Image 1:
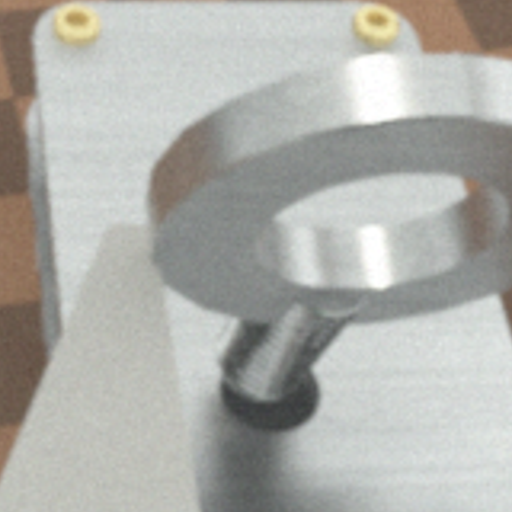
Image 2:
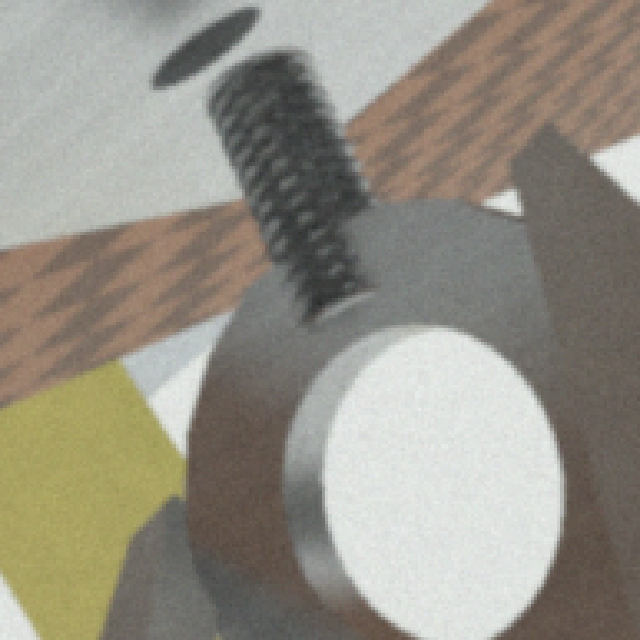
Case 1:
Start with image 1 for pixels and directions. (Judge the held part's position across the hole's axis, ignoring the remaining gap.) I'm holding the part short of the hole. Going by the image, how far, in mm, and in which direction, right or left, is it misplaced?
2 mm, left
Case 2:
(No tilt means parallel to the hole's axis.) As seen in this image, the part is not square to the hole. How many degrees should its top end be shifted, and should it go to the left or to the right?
11 degrees, to the left
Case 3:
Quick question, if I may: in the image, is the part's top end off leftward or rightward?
It is off 11° rightward.
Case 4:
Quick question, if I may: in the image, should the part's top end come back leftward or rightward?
It should come back 11° leftward.
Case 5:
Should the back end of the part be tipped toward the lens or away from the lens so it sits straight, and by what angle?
Away from the lens, 10°
